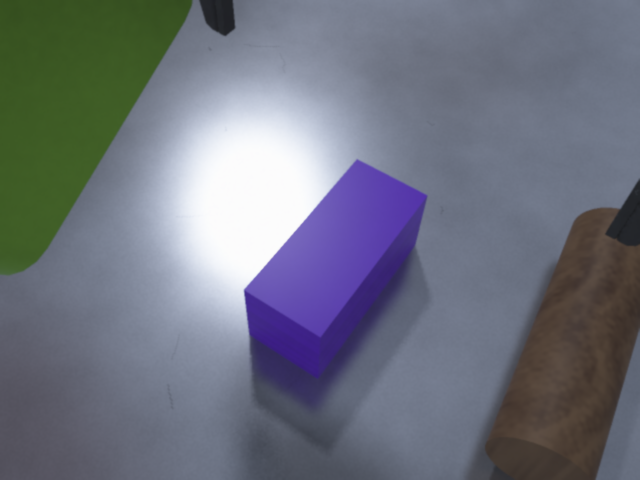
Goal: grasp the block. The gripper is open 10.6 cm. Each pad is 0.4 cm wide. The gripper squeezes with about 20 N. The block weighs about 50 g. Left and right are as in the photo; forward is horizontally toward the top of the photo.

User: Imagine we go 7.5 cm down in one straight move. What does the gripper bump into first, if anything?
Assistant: The rod
